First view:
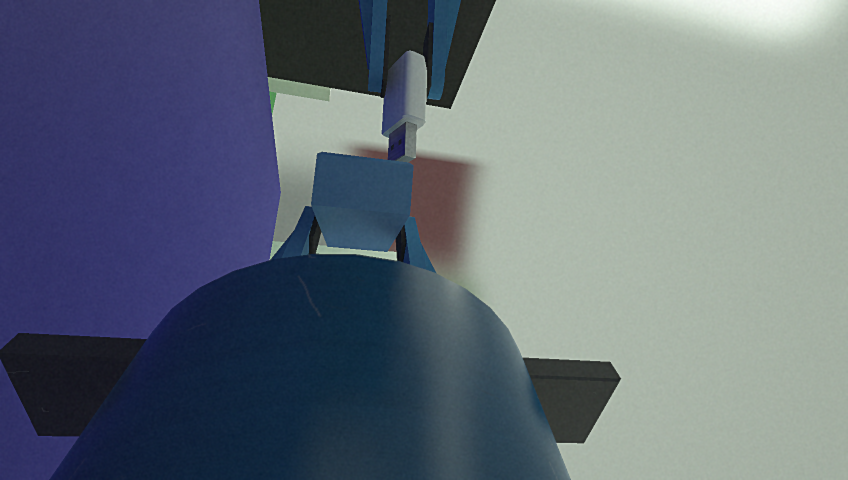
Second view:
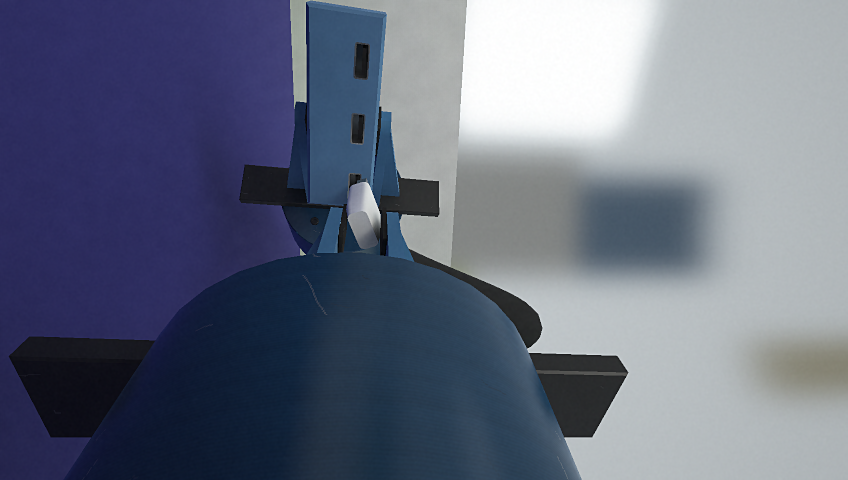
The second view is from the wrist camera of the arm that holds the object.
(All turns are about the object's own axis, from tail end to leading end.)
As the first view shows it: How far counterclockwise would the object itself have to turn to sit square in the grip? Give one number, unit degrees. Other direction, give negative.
23

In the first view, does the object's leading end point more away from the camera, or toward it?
toward

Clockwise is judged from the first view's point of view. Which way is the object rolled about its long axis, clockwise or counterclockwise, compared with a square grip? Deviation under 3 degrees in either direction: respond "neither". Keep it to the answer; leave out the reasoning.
clockwise

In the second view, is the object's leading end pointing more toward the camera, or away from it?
away

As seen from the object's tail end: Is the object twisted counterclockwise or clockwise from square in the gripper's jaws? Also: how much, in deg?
23 degrees counterclockwise

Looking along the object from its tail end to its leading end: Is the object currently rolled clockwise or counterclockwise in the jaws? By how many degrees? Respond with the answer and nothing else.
23 degrees counterclockwise
